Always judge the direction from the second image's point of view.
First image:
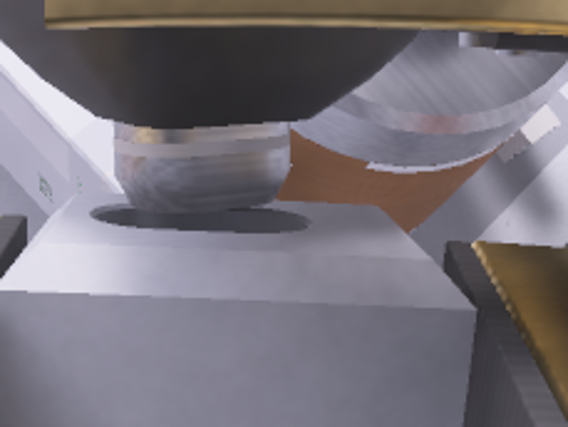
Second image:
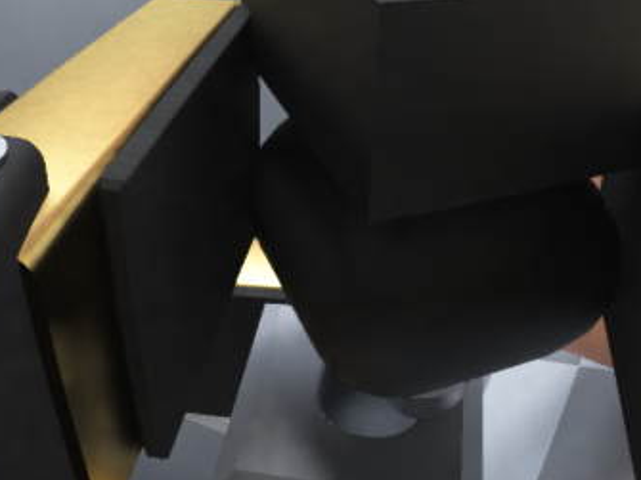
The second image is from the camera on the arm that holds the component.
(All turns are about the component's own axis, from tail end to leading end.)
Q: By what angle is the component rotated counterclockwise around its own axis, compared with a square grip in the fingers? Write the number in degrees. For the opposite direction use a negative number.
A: 29
